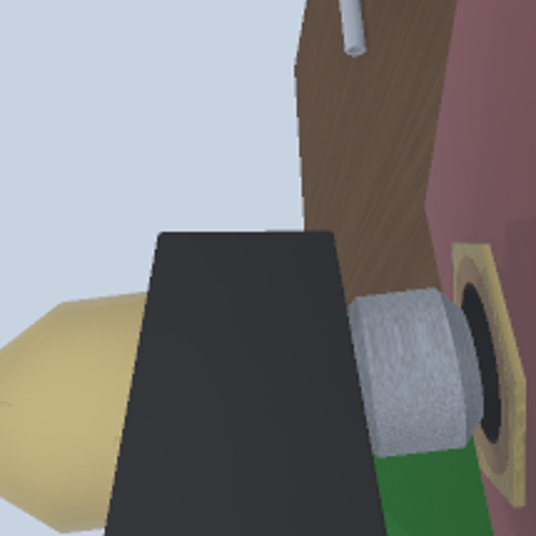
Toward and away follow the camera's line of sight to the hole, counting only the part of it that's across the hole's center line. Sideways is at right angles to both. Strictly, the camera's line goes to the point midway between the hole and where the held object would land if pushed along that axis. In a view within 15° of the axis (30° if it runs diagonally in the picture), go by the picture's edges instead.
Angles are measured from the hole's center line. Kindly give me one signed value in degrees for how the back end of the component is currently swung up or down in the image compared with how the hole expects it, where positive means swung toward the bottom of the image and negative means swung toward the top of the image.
+3°

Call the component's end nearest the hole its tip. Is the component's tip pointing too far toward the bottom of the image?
No

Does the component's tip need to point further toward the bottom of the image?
Yes

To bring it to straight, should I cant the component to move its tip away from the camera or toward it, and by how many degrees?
Tip away from the camera, 3°
